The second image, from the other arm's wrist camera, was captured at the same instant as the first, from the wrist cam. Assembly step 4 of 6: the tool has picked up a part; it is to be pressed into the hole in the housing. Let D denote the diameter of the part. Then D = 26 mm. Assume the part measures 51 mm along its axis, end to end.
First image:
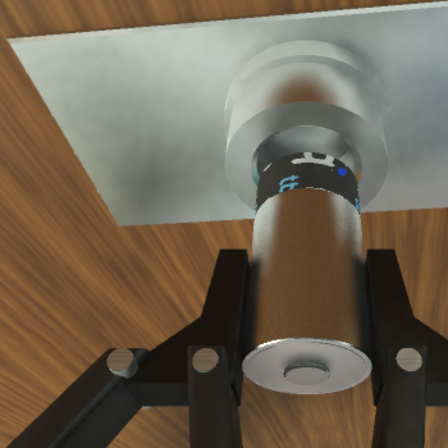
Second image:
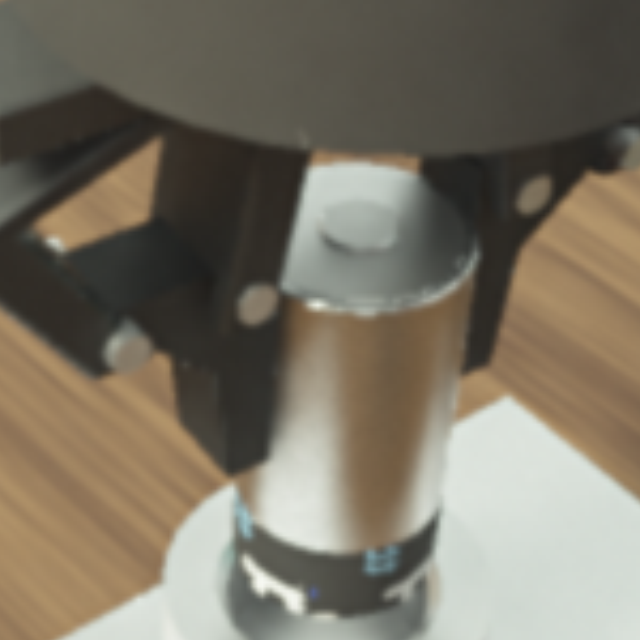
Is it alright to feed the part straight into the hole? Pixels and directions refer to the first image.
Yes. It's lined up and straight, so push it straight in.
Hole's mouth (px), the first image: (306, 171)
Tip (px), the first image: (307, 190)
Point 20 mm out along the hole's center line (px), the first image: (306, 228)
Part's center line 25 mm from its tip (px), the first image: (307, 268)
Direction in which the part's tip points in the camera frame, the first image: [0.00, -0.81, 0.59]
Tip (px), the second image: (333, 543)
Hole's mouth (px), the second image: (328, 581)
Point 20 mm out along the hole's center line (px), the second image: (337, 473)
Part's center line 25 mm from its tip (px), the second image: (345, 400)
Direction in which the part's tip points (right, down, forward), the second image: [-0.01, 0.69, 0.72]
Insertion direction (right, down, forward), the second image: [-0.01, 0.69, 0.72]
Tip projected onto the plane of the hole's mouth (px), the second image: (330, 580)
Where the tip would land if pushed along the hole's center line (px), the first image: (307, 171)
